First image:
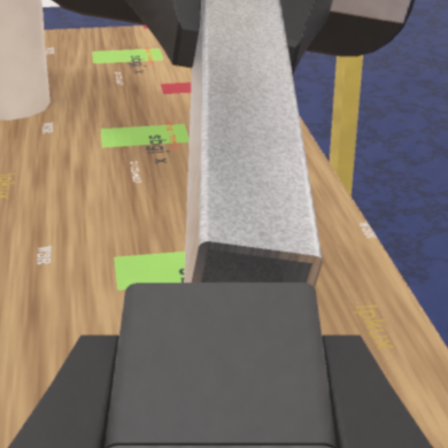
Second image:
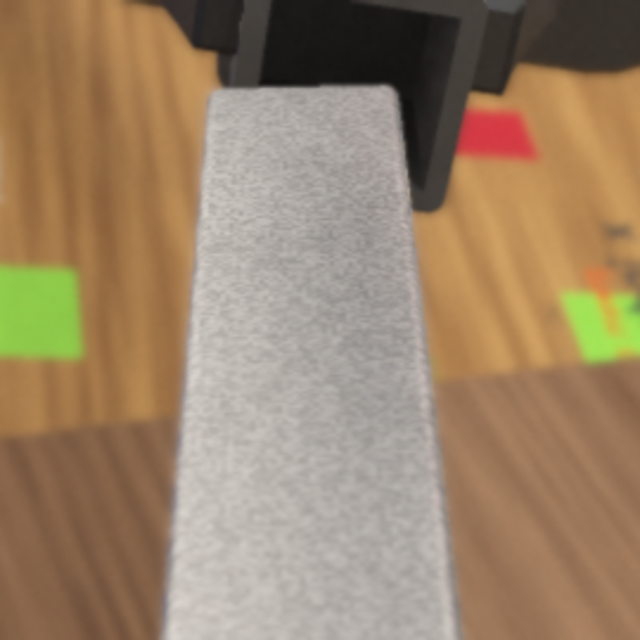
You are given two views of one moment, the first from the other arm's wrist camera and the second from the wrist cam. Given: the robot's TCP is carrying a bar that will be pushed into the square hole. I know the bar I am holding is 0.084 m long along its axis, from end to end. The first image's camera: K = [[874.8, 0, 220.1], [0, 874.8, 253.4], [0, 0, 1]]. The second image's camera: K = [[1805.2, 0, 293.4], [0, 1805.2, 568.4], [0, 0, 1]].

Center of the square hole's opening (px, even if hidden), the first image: (220, 352)
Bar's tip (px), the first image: (250, 296)
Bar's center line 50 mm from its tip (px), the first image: (239, 101)
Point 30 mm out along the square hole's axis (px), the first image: (220, 198)
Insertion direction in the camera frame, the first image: [0.00, 0.61, -0.79]
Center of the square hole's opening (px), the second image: (351, 93)
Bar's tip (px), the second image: (303, 176)
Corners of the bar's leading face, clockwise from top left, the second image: (205, 89), (398, 85), (395, 259), (214, 262)
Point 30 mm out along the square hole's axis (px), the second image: (359, 260)
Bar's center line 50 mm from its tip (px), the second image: (310, 551)
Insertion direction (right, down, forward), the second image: [0.01, -0.61, 0.79]
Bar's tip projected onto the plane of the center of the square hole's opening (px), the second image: (303, 114)
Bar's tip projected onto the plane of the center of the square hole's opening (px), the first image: (253, 368)
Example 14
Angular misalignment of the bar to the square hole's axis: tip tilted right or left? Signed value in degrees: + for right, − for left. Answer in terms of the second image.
-1
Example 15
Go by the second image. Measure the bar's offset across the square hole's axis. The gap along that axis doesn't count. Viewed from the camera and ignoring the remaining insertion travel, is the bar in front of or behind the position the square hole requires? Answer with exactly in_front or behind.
behind
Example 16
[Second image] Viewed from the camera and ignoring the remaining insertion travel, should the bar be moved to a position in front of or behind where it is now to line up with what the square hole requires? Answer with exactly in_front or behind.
in_front
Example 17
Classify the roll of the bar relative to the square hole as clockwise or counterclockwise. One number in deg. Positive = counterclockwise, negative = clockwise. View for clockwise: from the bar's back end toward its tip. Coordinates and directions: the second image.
10
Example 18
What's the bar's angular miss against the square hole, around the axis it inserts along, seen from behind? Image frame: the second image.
10 degrees counterclockwise
